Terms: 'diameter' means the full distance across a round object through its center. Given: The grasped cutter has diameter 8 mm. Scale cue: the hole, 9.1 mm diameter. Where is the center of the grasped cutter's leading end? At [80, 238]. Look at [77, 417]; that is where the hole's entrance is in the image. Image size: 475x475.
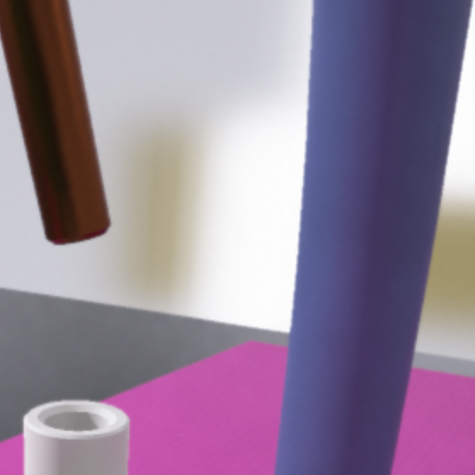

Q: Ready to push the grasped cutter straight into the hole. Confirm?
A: Not yet. Tilt the grasped cutter's tail end 13° to the right, pivoting on its leading end. Move the grasped cutter 4.0 mm away from the viewer. Then push it straight in.

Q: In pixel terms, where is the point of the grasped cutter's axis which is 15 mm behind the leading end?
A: [50, 99]

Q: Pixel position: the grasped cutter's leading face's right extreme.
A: [106, 232]

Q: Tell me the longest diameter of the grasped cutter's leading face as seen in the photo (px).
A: 54

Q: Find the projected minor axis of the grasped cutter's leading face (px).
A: 7

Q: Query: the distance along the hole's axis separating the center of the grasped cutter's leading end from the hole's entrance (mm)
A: 24.0

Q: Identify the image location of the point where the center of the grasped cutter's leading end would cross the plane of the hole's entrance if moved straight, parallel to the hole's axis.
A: [77, 427]
